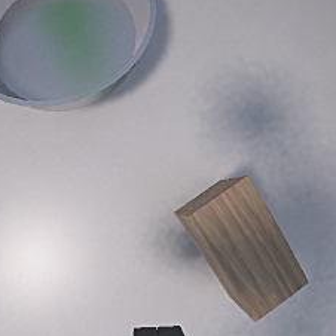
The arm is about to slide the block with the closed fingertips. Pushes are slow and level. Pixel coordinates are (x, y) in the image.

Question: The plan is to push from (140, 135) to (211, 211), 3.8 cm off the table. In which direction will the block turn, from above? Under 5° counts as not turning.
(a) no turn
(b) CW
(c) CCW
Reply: a
